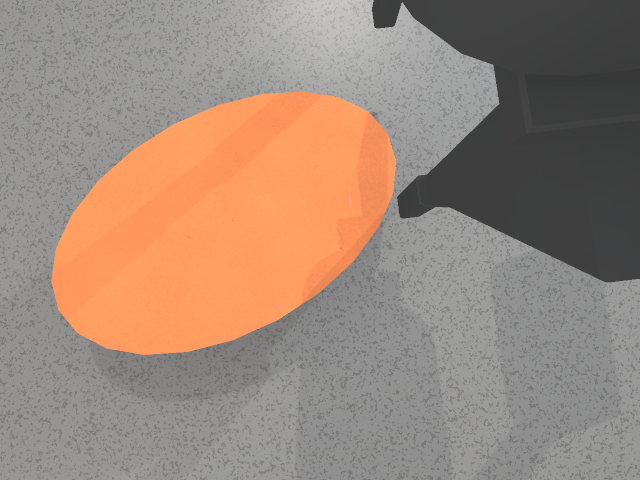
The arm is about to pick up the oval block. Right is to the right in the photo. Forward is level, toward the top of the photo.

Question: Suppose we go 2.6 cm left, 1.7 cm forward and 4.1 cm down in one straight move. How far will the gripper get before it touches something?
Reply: About 0.4 cm
